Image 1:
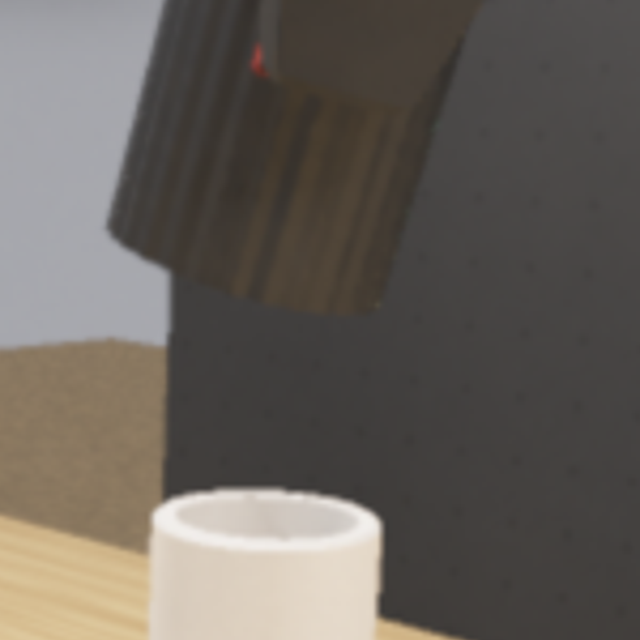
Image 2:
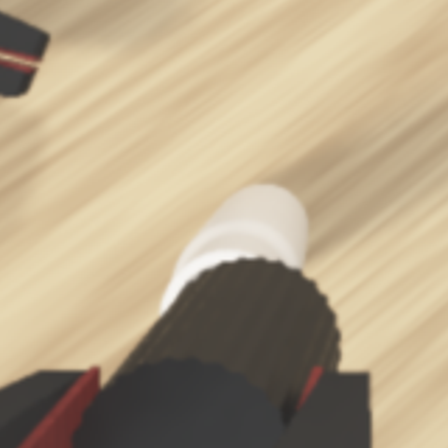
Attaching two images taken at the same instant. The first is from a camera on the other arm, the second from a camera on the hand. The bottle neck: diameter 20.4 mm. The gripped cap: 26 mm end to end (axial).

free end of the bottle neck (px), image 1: [267, 517]
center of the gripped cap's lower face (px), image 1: [244, 263]
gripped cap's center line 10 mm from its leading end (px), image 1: [274, 158]
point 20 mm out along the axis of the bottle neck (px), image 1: [277, 294]
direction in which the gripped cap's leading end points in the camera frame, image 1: [-0.28, 0.91, 0.30]
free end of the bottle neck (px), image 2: [222, 314]
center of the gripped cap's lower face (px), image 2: [252, 345]
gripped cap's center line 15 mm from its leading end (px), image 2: [216, 410]
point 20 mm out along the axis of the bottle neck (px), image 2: [203, 355]
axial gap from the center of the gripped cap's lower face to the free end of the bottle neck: 22.1 mm
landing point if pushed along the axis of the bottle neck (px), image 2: [265, 303]
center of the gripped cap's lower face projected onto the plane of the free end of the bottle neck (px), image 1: [234, 499]
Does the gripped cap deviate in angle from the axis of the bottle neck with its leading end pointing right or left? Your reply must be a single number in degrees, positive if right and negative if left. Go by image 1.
-13
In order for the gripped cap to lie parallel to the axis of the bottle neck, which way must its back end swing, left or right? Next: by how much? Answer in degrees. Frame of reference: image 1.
13 degrees left
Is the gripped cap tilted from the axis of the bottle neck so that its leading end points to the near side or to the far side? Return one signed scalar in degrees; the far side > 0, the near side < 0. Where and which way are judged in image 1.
8
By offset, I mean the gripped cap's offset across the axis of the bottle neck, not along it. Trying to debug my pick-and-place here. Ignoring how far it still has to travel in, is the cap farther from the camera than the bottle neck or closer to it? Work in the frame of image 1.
Farther
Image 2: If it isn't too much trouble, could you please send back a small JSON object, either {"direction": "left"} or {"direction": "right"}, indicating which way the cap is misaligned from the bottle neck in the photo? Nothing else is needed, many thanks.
{"direction": "right"}
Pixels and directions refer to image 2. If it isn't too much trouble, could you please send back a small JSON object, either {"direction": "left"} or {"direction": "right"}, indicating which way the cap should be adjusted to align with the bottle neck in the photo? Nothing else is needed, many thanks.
{"direction": "left"}
